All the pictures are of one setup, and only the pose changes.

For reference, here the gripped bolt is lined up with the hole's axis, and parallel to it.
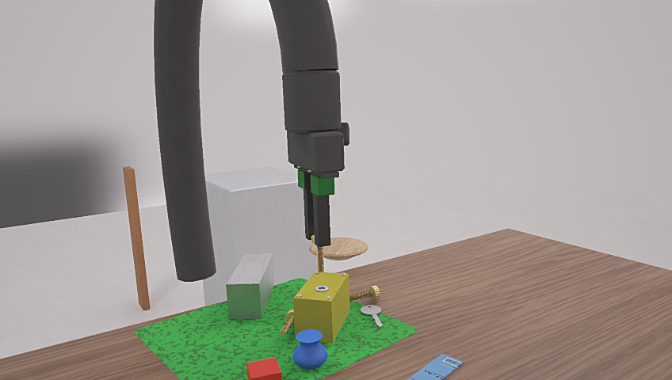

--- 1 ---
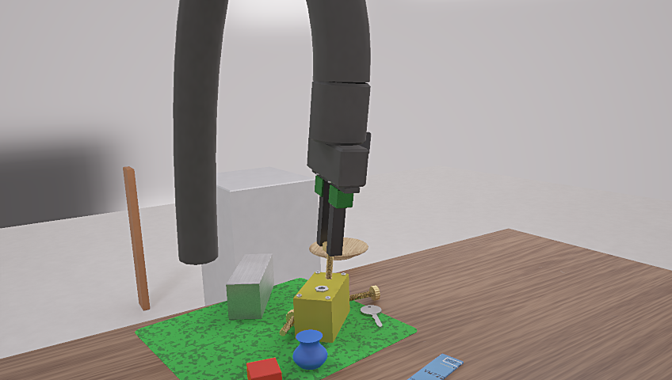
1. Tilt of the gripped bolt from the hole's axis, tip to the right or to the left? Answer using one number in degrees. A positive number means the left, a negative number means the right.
+6
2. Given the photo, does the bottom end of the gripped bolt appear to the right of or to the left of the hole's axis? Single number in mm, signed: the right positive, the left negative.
+8.5
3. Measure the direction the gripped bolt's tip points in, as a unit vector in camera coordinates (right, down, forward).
[-0.07, 0.96, 0.27]

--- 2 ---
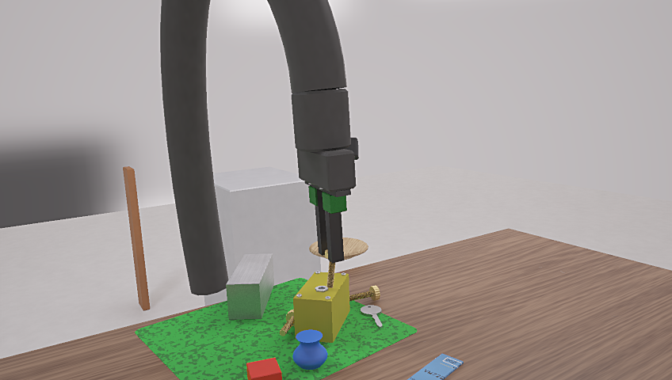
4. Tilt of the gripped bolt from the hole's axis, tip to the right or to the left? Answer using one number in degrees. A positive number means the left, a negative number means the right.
+8
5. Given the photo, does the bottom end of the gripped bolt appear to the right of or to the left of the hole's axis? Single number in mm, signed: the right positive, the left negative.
+9.6
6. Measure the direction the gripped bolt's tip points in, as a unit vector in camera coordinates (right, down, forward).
[-0.10, 0.98, 0.15]

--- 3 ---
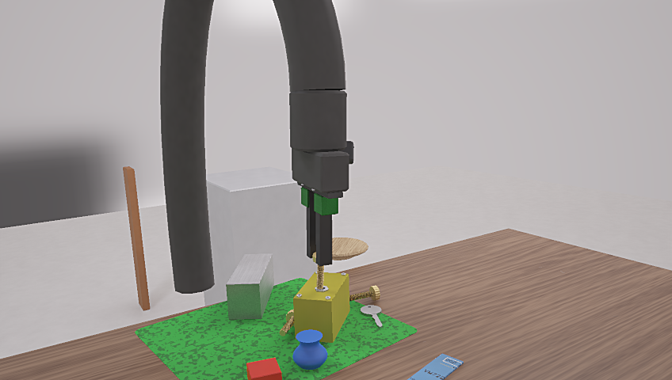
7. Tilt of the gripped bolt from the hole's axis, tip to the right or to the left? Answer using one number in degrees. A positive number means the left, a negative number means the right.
+4
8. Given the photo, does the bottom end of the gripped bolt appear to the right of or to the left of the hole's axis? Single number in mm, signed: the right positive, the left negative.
-2.1
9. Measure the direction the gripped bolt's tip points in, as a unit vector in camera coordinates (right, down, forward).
[-0.05, 0.94, 0.35]

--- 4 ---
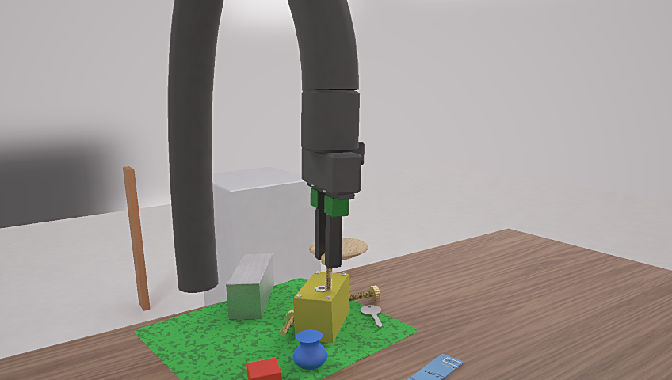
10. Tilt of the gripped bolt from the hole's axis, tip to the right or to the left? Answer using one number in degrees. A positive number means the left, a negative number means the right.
+5
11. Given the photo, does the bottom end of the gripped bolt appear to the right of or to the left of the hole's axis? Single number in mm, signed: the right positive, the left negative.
+7.1
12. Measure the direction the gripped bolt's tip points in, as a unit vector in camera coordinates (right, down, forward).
[-0.06, 0.93, 0.36]
